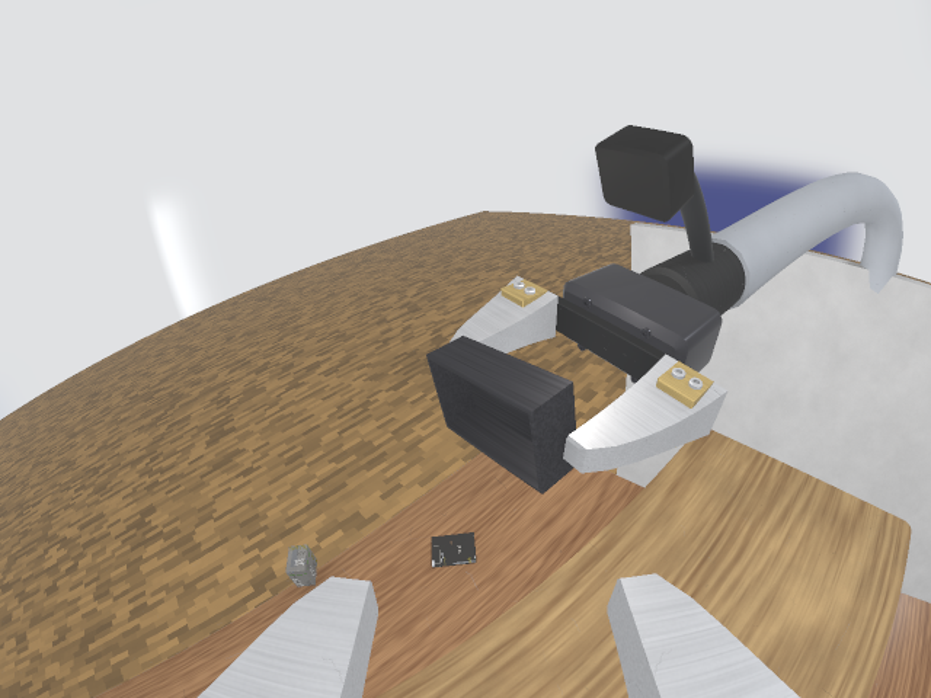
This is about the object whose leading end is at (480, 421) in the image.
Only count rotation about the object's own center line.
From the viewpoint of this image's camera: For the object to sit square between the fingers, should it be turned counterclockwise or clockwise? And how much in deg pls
Clockwise, 11°
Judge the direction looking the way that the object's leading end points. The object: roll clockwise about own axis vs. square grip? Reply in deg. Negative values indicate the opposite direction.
11
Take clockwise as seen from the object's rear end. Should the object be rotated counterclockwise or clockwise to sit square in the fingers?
Counterclockwise
